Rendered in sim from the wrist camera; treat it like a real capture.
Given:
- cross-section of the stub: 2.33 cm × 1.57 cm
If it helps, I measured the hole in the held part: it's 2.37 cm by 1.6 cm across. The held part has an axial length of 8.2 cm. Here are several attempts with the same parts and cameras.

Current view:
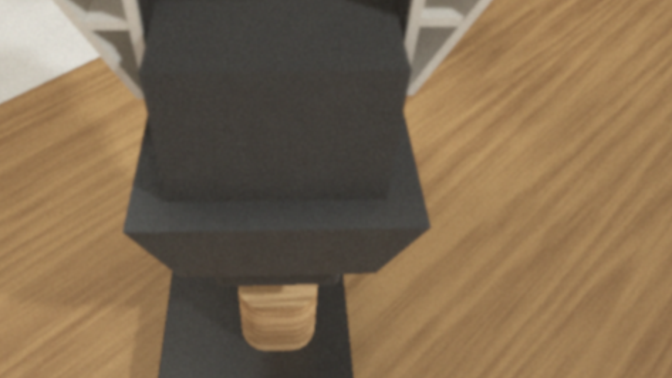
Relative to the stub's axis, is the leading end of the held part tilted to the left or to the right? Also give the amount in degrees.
0 degrees

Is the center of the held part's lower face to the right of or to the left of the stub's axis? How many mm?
0.0 mm

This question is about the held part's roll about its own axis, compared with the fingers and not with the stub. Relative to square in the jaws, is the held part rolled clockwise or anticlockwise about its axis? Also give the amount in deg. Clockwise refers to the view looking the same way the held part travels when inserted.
0 degrees

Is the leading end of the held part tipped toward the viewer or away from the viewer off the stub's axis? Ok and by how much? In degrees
0 degrees

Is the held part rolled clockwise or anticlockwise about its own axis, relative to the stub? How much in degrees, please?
0 degrees

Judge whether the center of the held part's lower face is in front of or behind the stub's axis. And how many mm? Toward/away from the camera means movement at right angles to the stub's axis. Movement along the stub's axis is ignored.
0.0 mm

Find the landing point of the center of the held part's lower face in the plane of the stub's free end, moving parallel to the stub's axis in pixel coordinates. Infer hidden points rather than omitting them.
(277,281)

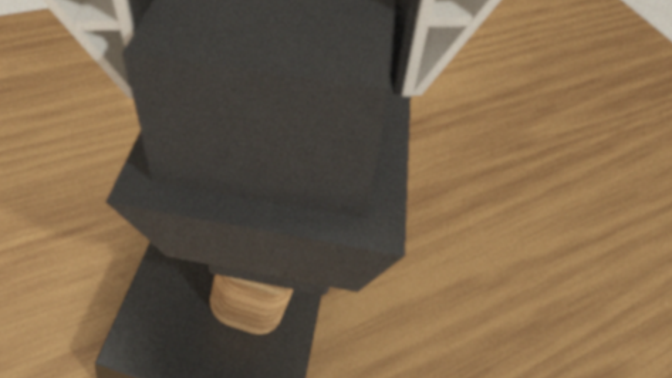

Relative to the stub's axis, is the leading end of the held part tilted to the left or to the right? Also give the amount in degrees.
right, 10 degrees

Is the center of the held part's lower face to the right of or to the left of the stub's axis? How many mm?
right, 2.7 mm

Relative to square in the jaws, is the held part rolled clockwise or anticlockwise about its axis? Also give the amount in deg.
clockwise, 12 degrees

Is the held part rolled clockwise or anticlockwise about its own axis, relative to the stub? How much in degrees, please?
anticlockwise, 3 degrees

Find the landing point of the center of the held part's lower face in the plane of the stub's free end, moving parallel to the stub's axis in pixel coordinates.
(268,265)

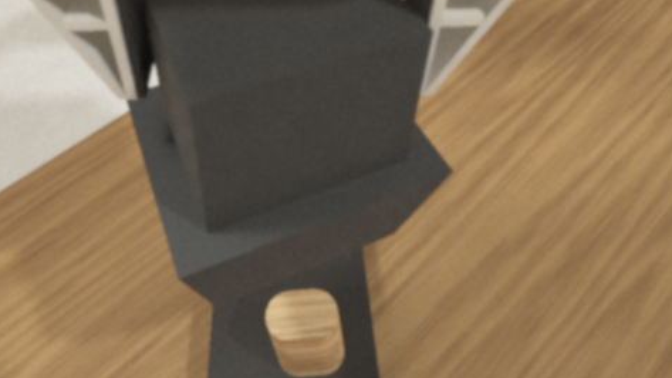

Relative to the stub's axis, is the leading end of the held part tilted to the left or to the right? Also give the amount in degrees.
left, 7 degrees

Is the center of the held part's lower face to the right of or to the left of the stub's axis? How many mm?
left, 1.2 mm

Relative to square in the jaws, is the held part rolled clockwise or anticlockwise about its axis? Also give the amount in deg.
anticlockwise, 22 degrees

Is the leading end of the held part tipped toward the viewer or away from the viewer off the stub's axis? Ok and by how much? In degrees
away, 2 degrees

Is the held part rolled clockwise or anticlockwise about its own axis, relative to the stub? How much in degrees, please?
anticlockwise, 22 degrees

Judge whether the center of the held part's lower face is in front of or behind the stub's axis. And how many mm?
in front, 1.9 mm

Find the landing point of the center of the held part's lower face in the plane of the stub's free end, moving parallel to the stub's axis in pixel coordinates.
(299,321)

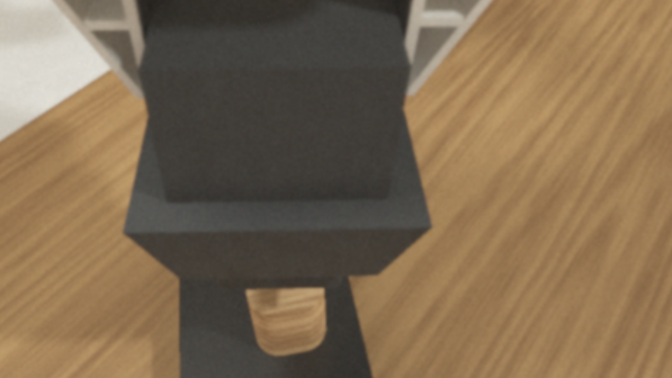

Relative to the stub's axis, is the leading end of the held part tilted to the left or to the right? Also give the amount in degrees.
left, 4 degrees

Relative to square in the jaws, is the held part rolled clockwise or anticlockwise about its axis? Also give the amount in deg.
0 degrees

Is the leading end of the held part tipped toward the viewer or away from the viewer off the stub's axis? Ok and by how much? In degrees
0 degrees

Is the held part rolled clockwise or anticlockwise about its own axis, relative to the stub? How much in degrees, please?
clockwise, 7 degrees

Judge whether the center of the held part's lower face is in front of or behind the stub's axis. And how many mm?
in front, 2.3 mm

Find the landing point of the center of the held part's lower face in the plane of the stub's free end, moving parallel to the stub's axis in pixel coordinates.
(285,293)

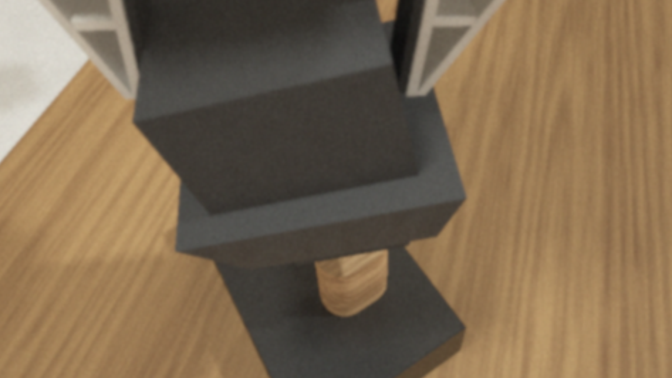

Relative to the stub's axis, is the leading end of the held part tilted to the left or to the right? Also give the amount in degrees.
right, 10 degrees

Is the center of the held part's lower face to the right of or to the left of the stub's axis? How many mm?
left, 0.5 mm

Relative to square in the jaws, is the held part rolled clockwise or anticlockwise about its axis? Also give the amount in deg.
anticlockwise, 2 degrees

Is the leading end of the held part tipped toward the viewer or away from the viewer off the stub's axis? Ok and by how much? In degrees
away, 4 degrees

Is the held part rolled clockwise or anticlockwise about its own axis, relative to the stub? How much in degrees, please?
clockwise, 26 degrees

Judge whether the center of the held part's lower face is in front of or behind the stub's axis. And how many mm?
in front, 2.0 mm

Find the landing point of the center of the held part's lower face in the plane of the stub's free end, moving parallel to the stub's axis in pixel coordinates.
(349,250)

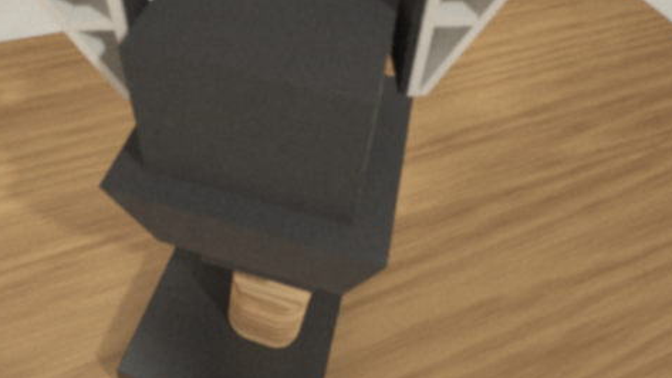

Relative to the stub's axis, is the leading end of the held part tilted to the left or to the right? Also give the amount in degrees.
right, 5 degrees

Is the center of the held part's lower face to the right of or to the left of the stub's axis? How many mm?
left, 3.3 mm

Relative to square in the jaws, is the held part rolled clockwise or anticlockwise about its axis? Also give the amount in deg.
clockwise, 17 degrees

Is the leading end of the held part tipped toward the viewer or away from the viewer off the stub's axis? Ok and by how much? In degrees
away, 1 degree

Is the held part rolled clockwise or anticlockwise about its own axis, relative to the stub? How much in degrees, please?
anticlockwise, 1 degree

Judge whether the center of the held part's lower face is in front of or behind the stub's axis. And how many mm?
behind, 1.1 mm

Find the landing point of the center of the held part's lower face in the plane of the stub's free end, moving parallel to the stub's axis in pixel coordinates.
(263,269)

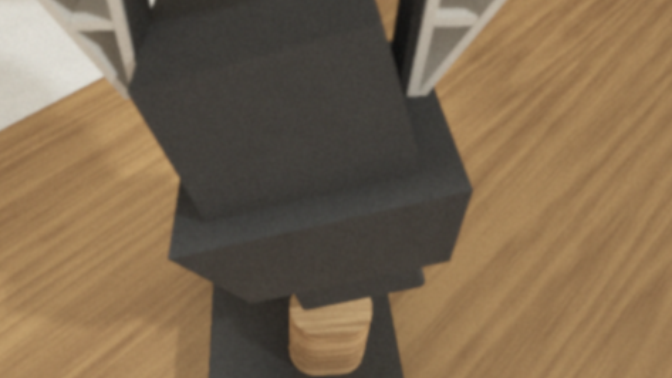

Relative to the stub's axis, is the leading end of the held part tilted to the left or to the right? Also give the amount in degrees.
right, 18 degrees

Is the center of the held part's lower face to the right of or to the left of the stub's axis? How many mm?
right, 5.0 mm

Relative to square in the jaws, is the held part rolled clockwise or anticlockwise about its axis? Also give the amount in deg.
anticlockwise, 1 degree

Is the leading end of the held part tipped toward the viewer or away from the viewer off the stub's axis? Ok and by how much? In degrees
toward, 2 degrees

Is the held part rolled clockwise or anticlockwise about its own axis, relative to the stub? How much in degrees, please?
0 degrees

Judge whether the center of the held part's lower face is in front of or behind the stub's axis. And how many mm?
behind, 2.1 mm

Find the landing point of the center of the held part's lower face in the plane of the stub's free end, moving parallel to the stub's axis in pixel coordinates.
(349,302)

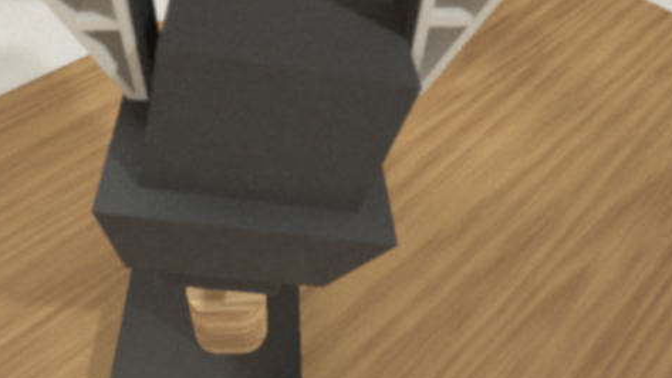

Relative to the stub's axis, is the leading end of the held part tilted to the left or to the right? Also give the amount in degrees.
left, 13 degrees

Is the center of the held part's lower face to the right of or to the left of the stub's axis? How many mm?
left, 0.4 mm

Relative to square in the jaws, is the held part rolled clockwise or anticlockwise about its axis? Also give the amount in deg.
0 degrees

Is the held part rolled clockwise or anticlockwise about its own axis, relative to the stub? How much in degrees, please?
0 degrees

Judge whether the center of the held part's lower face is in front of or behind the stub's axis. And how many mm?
in front, 2.8 mm

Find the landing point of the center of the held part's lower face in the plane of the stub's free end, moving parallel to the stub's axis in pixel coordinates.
(225,295)
